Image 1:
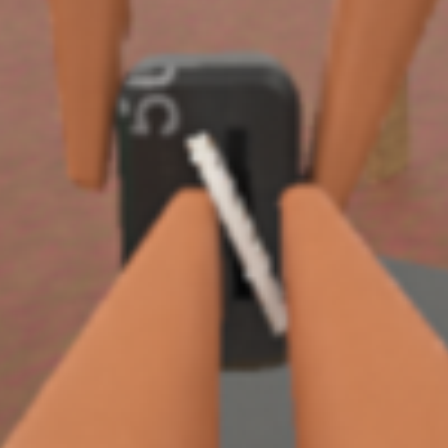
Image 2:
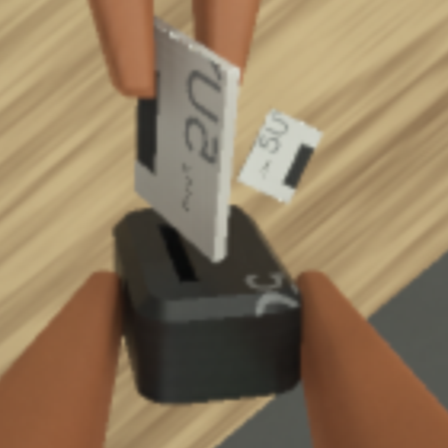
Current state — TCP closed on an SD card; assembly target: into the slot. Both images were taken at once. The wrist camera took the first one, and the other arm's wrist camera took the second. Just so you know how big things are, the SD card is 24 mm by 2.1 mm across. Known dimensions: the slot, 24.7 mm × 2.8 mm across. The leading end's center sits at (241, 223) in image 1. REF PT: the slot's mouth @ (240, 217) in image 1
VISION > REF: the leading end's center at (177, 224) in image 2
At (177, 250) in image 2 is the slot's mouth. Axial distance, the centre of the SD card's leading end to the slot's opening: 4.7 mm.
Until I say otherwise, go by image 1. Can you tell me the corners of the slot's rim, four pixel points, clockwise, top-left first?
(227, 129), (248, 129), (253, 303), (233, 303)

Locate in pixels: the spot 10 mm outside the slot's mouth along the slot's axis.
(242, 235)

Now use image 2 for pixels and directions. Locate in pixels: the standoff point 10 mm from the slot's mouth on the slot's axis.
(176, 192)

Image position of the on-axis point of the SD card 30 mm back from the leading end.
(186, 52)

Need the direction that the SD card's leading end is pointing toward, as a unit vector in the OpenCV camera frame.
[-0.06, 0.87, 0.49]

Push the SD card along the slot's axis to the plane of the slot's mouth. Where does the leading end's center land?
(177, 251)

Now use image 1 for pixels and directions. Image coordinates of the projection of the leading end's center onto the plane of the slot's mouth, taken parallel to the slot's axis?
(240, 214)

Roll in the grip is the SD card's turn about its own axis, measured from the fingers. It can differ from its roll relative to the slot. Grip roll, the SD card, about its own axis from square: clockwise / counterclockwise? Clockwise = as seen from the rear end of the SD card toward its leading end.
Counterclockwise

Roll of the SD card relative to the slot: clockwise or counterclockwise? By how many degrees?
Counterclockwise, 23°

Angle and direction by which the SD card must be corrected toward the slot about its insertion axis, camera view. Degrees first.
23° clockwise

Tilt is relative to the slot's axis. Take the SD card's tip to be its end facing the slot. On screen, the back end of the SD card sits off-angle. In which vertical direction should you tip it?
Down

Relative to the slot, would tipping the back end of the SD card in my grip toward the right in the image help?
Yes

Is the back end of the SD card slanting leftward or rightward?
It slants leftward.
